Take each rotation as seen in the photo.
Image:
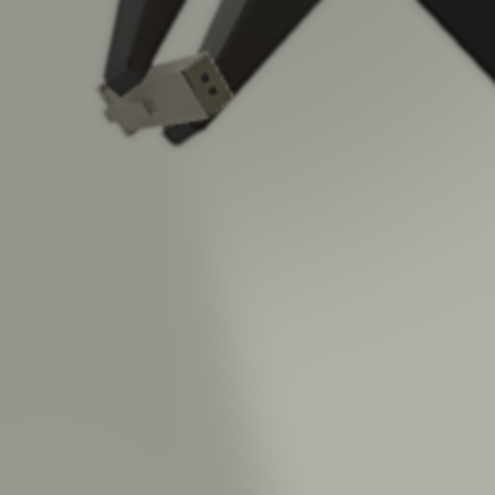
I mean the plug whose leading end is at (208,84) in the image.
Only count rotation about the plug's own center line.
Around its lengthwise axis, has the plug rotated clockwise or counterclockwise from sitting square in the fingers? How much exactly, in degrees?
Clockwise, 16°
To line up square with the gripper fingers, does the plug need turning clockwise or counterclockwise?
Counterclockwise
